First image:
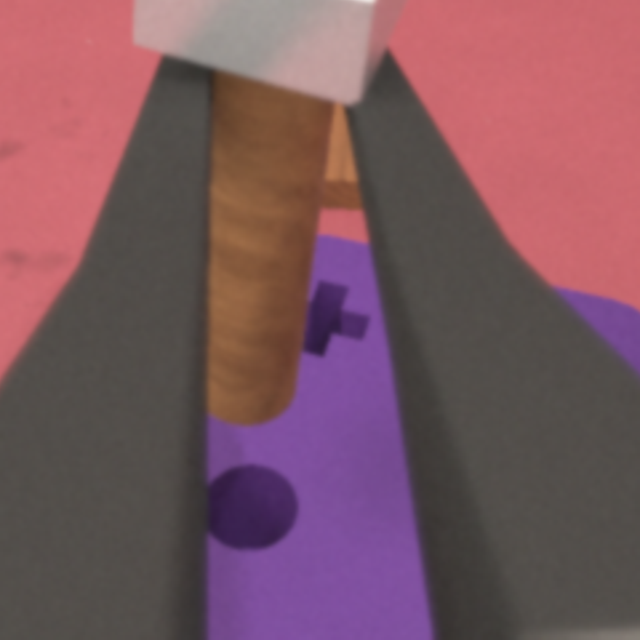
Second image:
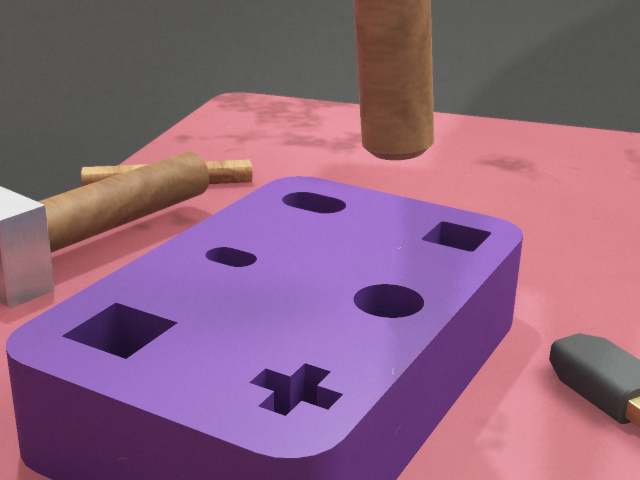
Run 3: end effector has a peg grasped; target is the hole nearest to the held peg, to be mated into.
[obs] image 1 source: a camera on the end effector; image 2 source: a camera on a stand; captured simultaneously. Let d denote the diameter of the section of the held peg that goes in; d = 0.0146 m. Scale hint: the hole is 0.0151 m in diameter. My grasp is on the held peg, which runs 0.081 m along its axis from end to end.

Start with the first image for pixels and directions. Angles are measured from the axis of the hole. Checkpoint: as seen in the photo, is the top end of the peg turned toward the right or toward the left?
right

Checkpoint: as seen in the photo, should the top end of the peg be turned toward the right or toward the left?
left

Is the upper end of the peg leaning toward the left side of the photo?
No

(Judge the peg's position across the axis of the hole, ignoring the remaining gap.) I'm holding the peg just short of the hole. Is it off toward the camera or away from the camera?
It's off toward the camera.
